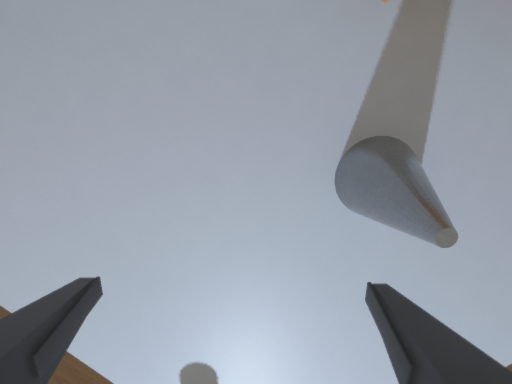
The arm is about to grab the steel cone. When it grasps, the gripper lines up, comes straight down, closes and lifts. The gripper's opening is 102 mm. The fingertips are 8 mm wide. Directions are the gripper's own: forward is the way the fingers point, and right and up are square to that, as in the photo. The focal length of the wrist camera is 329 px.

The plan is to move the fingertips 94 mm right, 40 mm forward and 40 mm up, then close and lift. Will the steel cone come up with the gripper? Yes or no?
No
